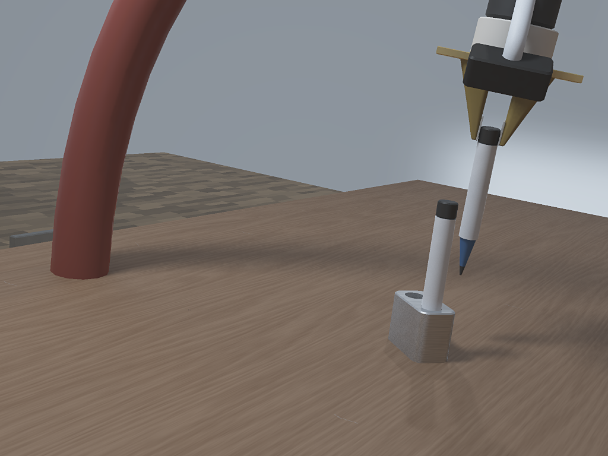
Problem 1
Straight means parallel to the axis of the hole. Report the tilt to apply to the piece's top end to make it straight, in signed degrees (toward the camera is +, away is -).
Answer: -5°

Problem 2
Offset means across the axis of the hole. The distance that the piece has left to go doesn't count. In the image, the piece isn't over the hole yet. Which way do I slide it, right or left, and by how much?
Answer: Left, 35 mm

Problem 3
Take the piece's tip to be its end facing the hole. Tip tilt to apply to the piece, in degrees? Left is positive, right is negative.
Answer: -2°

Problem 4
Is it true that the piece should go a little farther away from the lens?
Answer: No
